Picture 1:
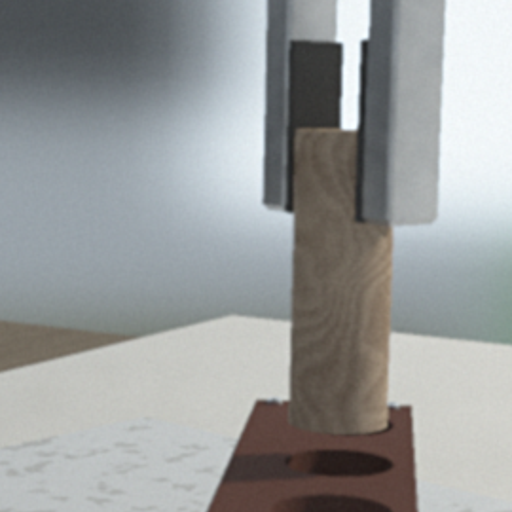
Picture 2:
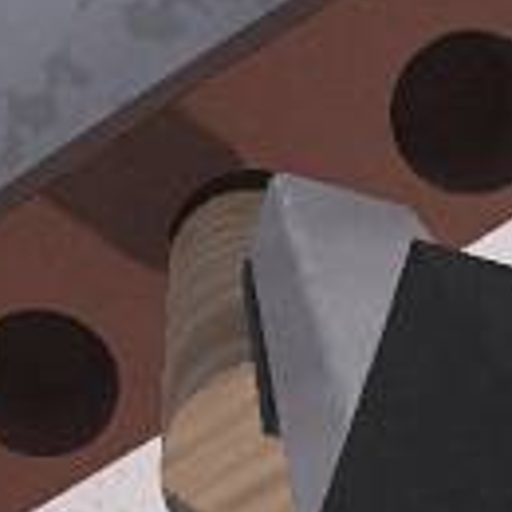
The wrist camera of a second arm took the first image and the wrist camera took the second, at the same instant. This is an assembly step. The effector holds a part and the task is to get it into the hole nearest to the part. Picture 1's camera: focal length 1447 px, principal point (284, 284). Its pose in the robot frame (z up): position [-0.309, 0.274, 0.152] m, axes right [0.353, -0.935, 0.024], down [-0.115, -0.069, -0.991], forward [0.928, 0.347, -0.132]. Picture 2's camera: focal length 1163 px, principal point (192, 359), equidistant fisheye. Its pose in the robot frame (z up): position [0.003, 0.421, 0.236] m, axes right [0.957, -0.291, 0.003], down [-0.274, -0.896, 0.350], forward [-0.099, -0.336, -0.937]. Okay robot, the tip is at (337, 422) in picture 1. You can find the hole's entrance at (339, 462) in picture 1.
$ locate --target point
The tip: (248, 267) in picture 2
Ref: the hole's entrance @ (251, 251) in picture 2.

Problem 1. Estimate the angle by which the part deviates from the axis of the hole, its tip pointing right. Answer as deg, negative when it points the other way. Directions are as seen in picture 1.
0.0
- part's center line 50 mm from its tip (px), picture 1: (344, 203)
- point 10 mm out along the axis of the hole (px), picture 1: (340, 420)
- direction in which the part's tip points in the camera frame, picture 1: [-0.02, 0.99, 0.13]
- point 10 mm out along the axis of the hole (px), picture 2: (254, 269)
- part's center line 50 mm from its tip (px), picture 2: (274, 402)
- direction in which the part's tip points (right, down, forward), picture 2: [-0.01, -0.35, 0.94]
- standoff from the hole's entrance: 9.5 mm
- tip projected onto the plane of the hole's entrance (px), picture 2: (245, 250)
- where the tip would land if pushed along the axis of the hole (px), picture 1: (336, 463)
